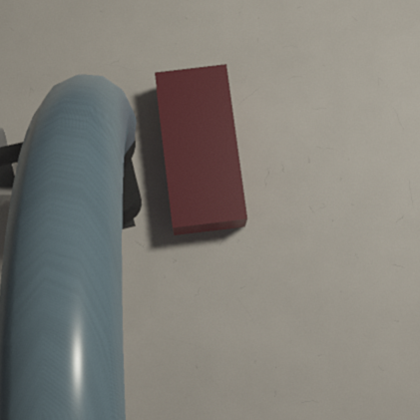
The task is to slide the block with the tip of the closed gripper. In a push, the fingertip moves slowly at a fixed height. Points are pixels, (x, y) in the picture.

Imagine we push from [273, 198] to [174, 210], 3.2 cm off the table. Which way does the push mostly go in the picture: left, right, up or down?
left

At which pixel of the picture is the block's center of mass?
[200, 150]

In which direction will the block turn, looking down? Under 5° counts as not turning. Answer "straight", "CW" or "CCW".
CW
